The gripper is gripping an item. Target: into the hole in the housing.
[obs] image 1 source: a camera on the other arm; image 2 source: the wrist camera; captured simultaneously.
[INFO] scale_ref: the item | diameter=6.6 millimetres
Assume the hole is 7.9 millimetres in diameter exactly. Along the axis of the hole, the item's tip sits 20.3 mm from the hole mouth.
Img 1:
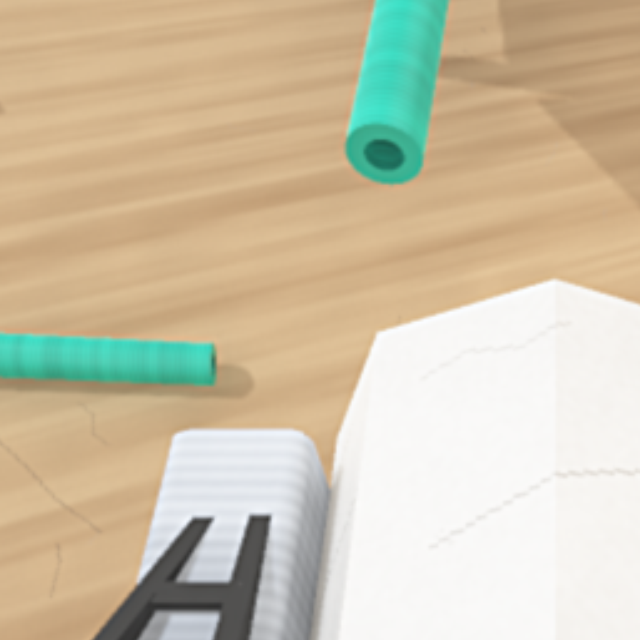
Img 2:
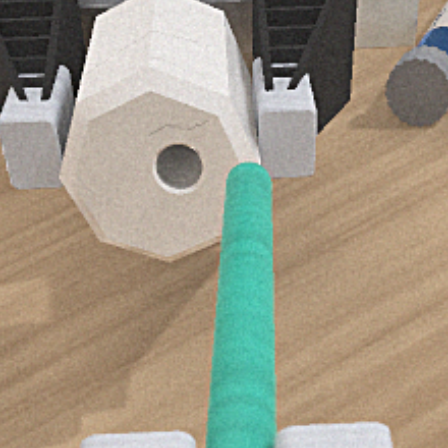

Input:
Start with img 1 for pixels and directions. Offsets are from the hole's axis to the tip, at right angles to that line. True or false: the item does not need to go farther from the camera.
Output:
False
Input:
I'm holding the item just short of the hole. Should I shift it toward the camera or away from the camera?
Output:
I should shift it away from the camera.
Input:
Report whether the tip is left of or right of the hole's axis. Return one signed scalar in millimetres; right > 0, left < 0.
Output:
-11.9
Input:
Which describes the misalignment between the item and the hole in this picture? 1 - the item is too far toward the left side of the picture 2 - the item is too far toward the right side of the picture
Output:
1
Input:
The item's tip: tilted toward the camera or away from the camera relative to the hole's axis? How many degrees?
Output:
Away, 5°
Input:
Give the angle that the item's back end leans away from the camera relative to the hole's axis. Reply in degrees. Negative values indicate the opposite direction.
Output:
-5
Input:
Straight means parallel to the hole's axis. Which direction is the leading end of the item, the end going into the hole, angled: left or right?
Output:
left
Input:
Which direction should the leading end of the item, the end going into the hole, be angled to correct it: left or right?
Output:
right
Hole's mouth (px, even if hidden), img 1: (511, 398)
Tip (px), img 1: (384, 155)
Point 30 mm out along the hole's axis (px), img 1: (519, 150)
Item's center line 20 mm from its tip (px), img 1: (412, 1)
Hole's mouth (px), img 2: (179, 168)
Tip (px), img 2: (248, 184)
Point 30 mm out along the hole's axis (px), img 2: (176, 268)
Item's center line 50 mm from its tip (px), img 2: (242, 394)
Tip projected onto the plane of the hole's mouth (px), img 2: (243, 123)
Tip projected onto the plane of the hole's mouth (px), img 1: (359, 337)
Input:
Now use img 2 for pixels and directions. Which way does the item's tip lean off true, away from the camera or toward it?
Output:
Away
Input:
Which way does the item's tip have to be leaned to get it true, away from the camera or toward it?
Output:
Toward
